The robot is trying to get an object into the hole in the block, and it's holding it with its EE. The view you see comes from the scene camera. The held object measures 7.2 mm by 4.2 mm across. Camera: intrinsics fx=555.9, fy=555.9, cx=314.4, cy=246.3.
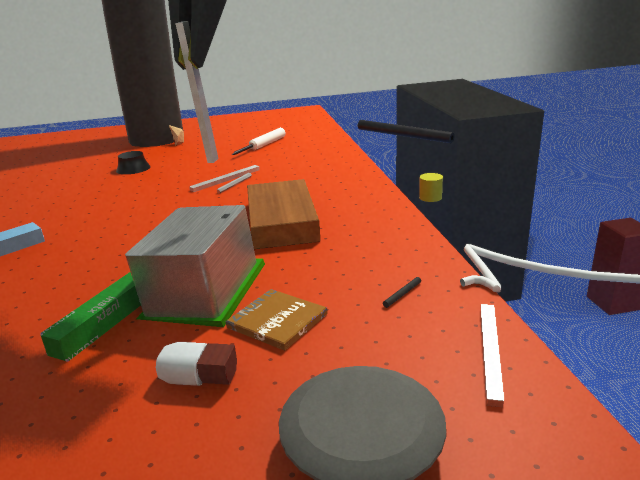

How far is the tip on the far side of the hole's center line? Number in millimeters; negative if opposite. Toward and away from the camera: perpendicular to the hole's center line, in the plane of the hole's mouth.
0
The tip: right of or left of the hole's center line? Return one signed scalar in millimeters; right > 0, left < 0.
0
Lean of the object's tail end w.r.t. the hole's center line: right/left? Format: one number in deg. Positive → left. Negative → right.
0
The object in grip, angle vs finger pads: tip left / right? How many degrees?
0°
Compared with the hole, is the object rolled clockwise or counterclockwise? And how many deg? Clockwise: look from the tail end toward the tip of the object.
Unclear from this view: probably between 8° clockwise and 31° counterclockwise. I'd look again from closer, or from another side.
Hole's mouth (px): x=225, y=215
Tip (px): x=213, y=161
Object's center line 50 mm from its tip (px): x=194, y=76
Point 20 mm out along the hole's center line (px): x=218, y=186
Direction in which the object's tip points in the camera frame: [0.14, 0.89, 0.43]
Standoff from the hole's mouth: 36 mm
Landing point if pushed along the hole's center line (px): x=225, y=215
